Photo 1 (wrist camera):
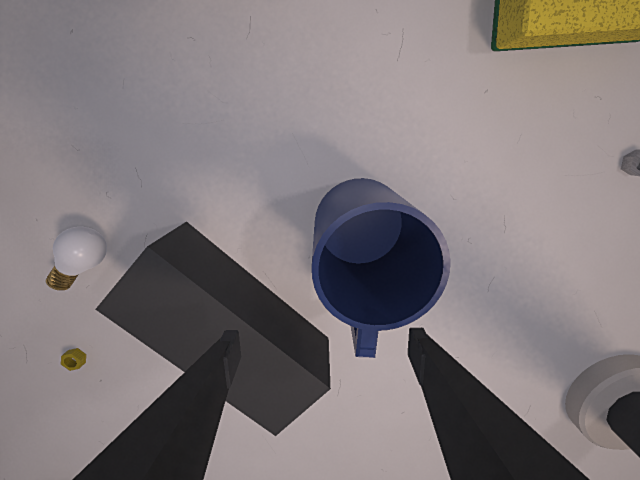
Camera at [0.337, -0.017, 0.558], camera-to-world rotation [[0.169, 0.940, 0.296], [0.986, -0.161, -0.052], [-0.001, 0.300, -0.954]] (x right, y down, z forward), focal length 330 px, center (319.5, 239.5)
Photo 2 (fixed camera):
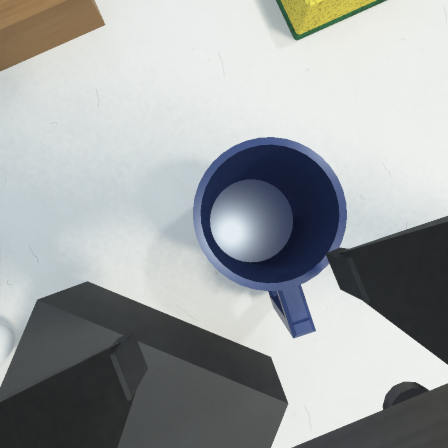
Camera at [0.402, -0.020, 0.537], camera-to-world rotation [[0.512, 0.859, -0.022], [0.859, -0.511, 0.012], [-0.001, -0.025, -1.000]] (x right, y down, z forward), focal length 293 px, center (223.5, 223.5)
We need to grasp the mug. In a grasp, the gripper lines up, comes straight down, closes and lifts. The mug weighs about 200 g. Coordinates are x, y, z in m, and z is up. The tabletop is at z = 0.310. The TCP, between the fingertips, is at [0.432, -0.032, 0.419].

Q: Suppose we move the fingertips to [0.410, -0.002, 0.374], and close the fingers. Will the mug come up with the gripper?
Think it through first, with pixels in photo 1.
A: Open fingertips: [297, 259] and [434, 257]
Their height above the table: 0.064 m
Way in: clear.
The fingers overlap it by 0.030 m from their tips.
Width at the pads: 0.069 m
Once gripped, the pads press on it head-on.
Weight: about 200 g
Center of mass: [365, 248], 0.002 m horizontally from the middle of where it's gripped
The pads can hold that.
Answer: Yes.

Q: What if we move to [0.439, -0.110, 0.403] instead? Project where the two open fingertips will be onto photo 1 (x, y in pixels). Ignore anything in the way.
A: [111, 358] and [259, 355]

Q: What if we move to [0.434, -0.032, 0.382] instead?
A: [255, 308] and [392, 306]

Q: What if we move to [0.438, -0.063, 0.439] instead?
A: [165, 393] and [350, 390]

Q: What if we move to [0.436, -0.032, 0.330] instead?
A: [269, 277] and [378, 275]
